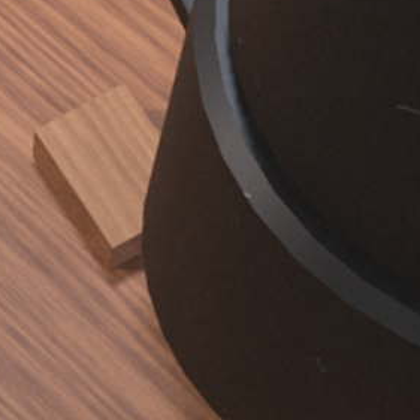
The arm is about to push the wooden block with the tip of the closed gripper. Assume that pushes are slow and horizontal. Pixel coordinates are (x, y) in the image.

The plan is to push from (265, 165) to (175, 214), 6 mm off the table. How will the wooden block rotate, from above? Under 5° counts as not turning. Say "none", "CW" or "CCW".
CW
